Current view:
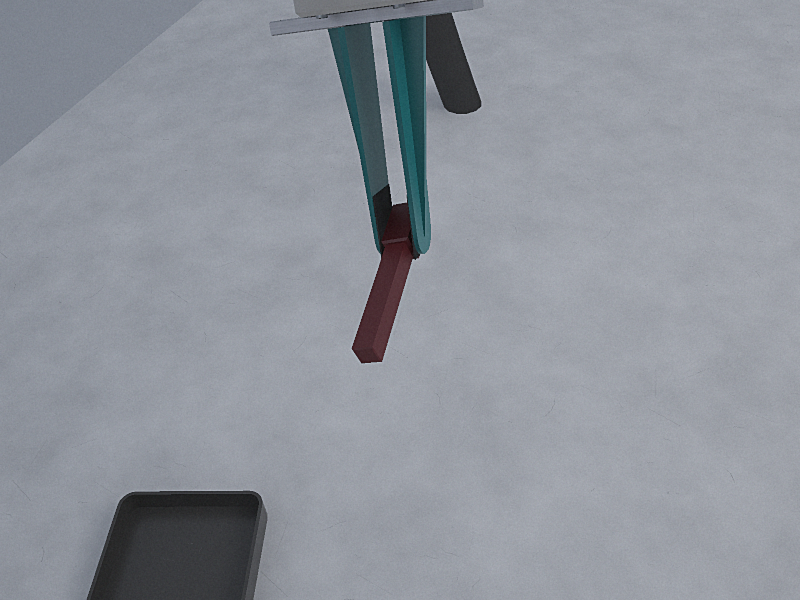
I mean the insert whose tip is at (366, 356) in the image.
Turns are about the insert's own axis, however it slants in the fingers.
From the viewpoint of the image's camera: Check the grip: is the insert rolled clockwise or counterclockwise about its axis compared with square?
counterclockwise
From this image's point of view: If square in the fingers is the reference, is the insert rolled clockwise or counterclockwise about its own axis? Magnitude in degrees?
9° counterclockwise
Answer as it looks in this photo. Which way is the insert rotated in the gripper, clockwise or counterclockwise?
counterclockwise
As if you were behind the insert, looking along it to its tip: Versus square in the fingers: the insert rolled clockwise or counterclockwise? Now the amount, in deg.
9° clockwise
